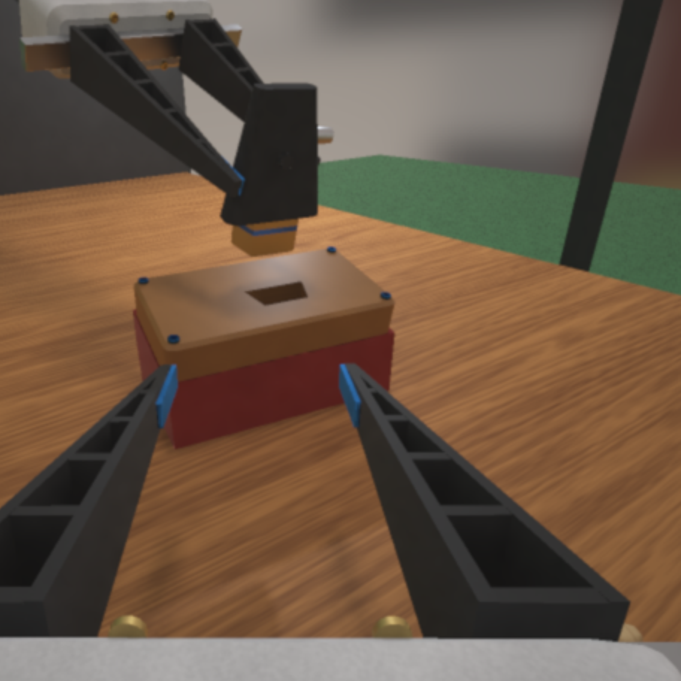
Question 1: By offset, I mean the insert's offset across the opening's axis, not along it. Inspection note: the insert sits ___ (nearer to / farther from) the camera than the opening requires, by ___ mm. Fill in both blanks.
Farther from, 8.6 mm

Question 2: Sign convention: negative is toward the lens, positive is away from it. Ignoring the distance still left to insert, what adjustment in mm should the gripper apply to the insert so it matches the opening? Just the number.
-8.6

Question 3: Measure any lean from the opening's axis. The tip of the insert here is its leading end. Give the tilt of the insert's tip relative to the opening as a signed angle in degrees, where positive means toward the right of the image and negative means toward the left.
-4°

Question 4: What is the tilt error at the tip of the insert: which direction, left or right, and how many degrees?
Left, 4°

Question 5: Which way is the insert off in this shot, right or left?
It's off to the left.

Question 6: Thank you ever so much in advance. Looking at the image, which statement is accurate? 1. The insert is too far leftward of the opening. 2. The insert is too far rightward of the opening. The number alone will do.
1

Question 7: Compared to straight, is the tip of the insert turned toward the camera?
No
